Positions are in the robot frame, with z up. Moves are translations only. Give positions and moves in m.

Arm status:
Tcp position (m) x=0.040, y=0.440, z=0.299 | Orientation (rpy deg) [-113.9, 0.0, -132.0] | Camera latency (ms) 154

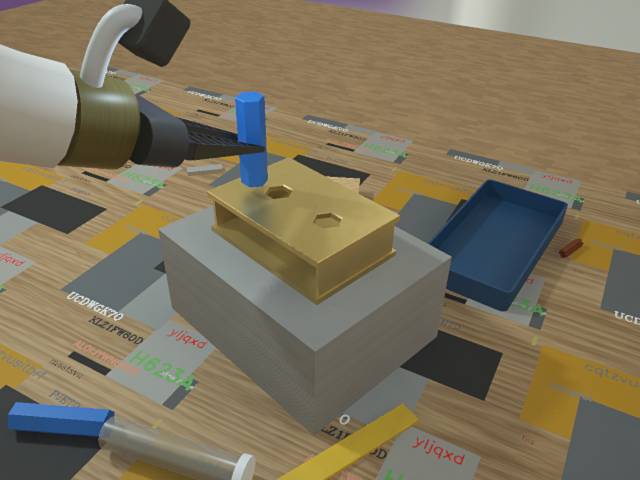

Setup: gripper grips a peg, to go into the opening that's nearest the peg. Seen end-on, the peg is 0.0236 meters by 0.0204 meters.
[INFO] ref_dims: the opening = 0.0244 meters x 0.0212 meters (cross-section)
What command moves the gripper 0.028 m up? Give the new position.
x=0.040, y=0.440, z=0.327
